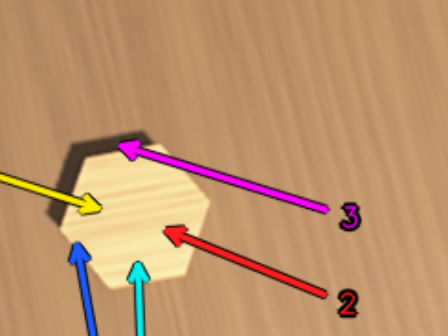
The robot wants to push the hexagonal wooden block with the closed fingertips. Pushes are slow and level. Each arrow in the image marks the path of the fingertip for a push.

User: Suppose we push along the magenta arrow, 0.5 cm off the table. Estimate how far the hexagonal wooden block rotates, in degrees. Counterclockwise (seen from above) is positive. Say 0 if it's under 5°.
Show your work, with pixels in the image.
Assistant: The push goes from (325, 209) to (121, 145).
In the image, it goes mostly left.
The center of mass is at (135, 217).
The push's line passes above the center of mass.
Pushing left, above the center of mass, turns it counterclockwise.
Answer: 56
